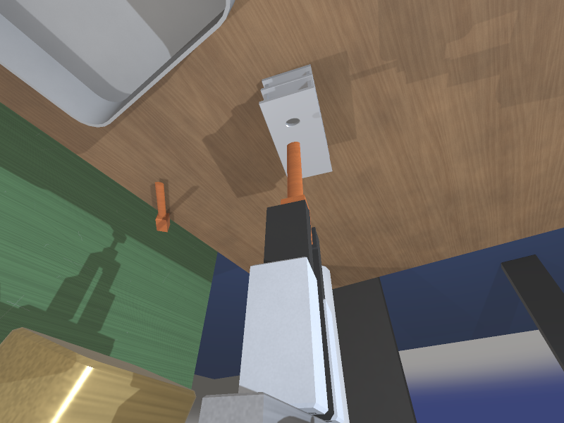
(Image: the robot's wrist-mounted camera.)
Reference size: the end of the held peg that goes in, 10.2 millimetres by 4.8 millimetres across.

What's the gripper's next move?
It's lined up and straight, so slide it straight in.
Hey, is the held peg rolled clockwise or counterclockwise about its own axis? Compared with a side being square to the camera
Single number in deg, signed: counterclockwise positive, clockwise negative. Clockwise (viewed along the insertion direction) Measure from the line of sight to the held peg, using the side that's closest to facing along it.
14
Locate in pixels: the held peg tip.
(293, 144)
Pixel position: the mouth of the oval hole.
(292, 122)
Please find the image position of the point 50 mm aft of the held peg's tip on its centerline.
(295, 190)
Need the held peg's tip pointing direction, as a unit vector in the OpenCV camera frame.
[-0.01, -0.75, 0.66]
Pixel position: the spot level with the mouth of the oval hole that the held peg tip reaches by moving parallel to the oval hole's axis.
(292, 122)
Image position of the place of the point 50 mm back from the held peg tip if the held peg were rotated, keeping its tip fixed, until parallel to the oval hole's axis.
(295, 190)
